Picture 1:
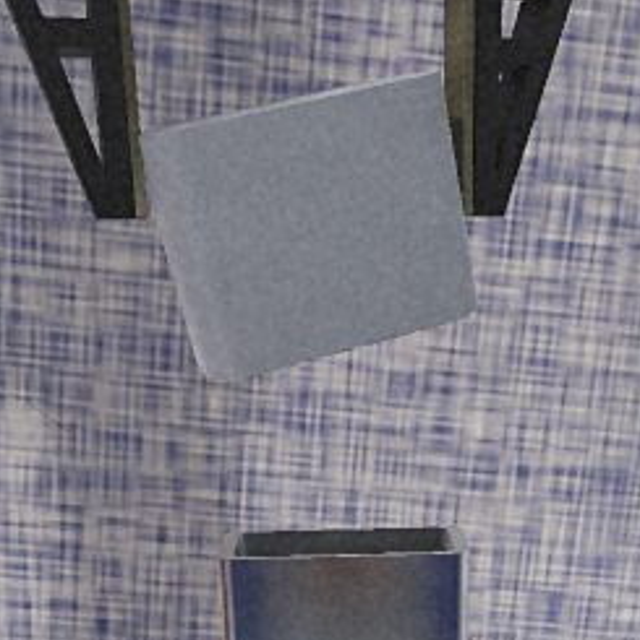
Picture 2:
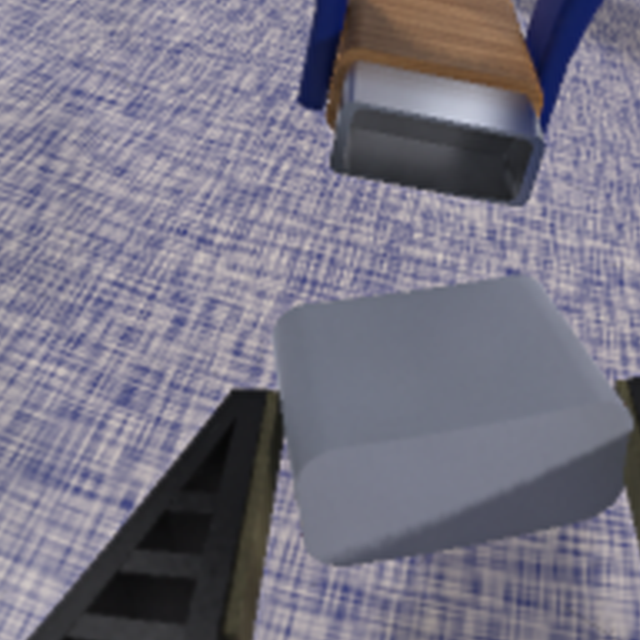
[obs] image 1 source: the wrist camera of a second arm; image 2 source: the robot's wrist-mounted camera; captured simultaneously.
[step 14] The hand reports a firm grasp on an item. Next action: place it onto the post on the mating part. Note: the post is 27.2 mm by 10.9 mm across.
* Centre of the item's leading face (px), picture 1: (337, 336)
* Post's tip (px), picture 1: (344, 541)
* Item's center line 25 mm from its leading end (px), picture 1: (286, 110)
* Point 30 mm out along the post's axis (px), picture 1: (336, 261)
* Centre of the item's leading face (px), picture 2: (413, 347)
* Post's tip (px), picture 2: (437, 156)
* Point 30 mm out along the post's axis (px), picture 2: (446, 293)
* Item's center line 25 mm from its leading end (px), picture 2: (468, 484)
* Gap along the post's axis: 20.9 mm
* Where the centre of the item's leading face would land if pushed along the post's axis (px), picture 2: (412, 250)
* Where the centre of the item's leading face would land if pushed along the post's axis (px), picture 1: (342, 506)
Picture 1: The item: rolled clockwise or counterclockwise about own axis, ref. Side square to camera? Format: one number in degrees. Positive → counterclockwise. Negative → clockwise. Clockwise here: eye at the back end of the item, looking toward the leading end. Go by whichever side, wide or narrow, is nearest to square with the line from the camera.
12
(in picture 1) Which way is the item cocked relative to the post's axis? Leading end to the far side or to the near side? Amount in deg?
Far side, 8 degrees
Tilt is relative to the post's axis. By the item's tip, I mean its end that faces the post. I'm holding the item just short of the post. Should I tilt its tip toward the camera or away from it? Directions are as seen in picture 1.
Toward the camera.
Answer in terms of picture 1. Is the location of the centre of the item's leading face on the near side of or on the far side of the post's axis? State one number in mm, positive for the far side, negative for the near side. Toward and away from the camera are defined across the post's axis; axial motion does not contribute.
15.2
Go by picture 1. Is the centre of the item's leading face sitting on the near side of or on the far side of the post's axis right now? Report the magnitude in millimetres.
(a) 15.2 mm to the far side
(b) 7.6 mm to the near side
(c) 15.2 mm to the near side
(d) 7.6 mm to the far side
a
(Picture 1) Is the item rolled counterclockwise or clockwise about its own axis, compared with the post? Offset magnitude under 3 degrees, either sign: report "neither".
Counterclockwise
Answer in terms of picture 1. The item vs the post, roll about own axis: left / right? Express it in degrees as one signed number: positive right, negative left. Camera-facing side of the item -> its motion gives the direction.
14
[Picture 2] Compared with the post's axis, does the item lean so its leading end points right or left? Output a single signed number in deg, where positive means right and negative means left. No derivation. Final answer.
-12
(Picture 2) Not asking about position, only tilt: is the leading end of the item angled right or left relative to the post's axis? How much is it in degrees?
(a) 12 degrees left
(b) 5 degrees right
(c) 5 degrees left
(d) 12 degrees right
a
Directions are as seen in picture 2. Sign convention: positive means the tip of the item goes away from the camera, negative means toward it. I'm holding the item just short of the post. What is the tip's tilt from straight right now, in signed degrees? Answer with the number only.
5
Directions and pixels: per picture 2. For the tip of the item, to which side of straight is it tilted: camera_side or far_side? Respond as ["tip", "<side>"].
["tip", "far_side"]
